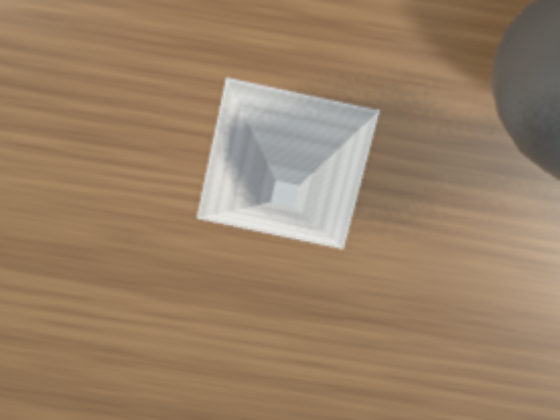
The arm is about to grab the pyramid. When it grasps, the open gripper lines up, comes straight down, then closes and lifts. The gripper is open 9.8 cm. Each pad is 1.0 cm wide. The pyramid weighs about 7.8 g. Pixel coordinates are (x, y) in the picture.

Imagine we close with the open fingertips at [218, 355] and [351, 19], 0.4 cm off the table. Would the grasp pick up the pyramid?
No.
